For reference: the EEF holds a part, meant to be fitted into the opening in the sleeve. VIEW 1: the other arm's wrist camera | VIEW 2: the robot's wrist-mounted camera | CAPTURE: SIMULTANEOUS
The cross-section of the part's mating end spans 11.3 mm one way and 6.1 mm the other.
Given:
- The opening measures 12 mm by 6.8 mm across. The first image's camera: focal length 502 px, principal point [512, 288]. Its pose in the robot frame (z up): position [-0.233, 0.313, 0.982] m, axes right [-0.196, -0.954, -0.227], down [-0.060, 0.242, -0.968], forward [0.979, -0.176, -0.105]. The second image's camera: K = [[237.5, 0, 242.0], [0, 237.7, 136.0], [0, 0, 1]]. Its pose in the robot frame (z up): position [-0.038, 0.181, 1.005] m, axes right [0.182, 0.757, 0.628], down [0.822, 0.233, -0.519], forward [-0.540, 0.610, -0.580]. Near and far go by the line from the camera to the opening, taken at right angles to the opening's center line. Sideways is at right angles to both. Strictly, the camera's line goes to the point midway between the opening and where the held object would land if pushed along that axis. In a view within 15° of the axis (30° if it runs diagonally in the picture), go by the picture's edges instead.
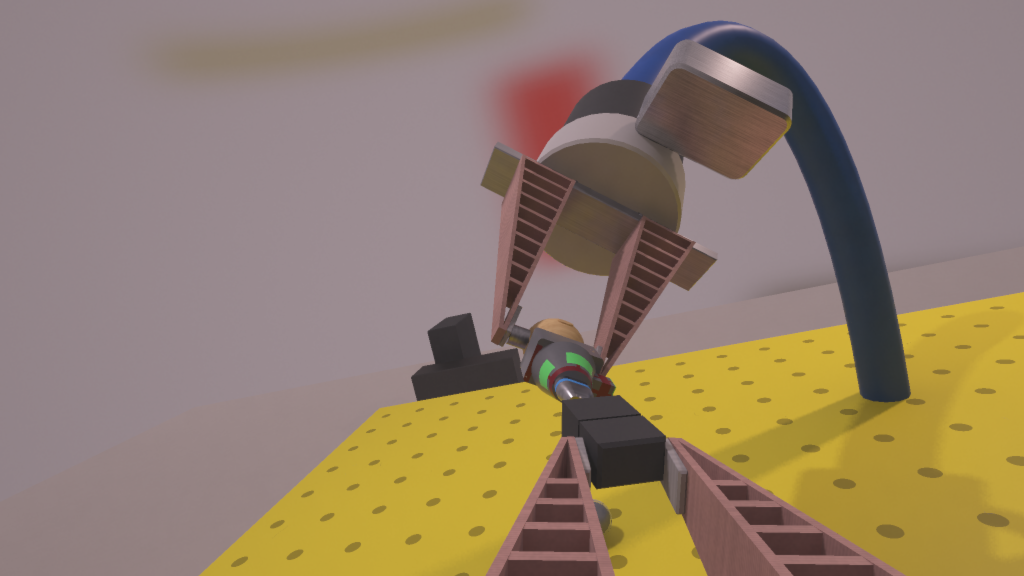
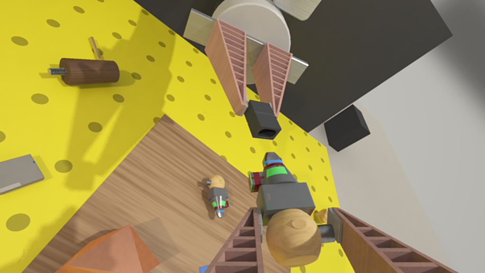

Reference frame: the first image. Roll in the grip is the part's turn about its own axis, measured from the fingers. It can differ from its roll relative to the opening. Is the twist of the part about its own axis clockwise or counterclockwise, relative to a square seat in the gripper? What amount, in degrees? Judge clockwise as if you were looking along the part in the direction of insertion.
5.7° clockwise

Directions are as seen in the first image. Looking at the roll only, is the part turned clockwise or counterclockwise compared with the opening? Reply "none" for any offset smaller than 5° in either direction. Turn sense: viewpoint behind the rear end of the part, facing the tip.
Counterclockwise

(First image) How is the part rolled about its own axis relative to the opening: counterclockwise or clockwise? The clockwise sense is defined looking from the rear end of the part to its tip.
Counterclockwise

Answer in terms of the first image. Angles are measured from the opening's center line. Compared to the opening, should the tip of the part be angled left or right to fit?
Right.

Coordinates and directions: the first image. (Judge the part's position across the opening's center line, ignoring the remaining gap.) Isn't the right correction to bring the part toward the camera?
Yes

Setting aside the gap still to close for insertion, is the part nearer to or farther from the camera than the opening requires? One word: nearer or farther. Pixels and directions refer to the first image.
farther
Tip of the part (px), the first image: [578, 403]
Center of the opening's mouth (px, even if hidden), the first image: [590, 416]
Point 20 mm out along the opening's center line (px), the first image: [565, 388]
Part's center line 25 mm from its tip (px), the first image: [563, 370]
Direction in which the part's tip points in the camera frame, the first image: [0.07, 0.20, -0.98]
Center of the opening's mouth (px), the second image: [267, 133]
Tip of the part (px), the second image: [270, 153]
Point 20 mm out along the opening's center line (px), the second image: [278, 160]
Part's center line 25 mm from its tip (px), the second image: [280, 192]
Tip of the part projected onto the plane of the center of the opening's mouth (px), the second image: [262, 135]
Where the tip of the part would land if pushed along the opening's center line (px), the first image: [597, 423]
